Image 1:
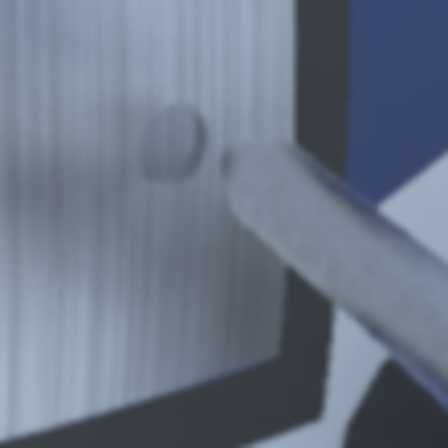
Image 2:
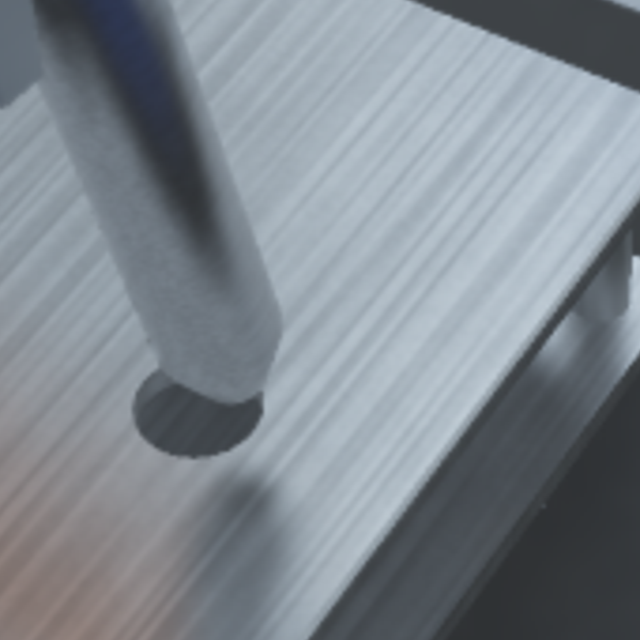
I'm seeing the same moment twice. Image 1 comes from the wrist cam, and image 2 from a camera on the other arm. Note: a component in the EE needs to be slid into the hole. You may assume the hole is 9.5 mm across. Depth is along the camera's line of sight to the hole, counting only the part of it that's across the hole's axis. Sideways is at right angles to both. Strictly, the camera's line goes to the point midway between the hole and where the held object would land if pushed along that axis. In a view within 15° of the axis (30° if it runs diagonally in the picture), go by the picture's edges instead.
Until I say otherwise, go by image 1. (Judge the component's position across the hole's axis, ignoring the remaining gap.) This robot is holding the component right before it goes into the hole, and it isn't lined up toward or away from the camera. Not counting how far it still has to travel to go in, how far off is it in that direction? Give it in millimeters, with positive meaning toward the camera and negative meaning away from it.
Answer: -4 mm
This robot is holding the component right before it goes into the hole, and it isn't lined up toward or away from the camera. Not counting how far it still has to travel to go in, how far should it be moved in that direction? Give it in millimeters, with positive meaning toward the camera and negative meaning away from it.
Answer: +4 mm
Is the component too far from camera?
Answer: Yes
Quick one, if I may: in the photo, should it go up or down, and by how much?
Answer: Down, 2 mm
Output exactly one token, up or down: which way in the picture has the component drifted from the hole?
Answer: up
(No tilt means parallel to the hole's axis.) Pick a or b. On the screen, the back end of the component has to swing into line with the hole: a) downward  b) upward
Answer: b
